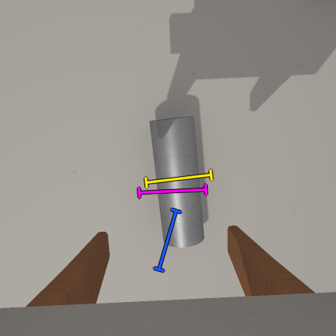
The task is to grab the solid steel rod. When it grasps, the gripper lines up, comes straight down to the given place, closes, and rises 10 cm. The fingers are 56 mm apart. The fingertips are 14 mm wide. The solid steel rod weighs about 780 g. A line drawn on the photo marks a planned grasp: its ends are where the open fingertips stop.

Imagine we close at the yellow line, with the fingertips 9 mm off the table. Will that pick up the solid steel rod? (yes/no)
yes
